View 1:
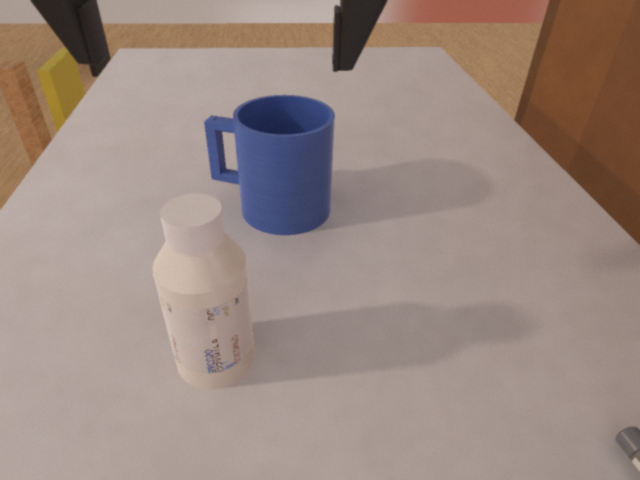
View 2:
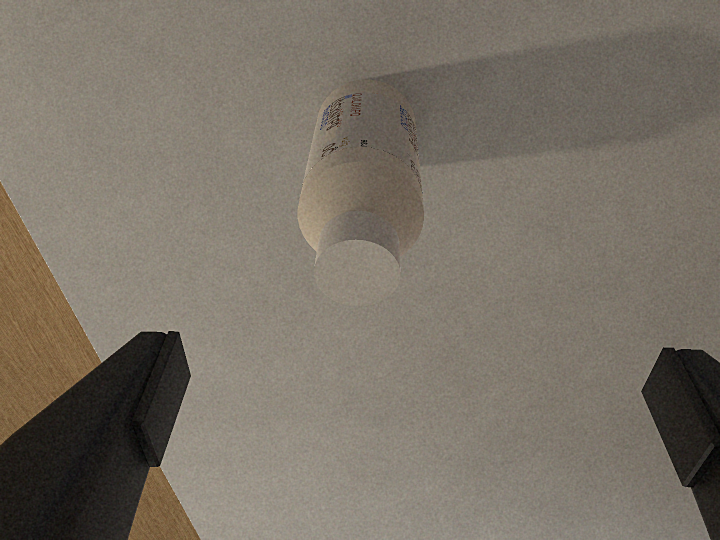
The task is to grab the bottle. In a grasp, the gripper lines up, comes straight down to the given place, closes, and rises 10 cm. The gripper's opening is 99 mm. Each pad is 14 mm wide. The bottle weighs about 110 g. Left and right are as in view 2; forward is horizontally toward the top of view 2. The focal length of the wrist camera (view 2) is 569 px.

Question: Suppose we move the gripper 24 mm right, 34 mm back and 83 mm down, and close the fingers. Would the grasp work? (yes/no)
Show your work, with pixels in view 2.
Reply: Open fingertips: [332, 248] and [605, 256]
Their height above the table: 84 mm
Way in: a finger hits the bottle at [326, 295].
Answer: no

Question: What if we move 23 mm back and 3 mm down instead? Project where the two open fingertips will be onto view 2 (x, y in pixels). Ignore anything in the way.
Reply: [207, 406] and [615, 421]

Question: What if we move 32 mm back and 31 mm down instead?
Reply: [235, 349] and [576, 360]
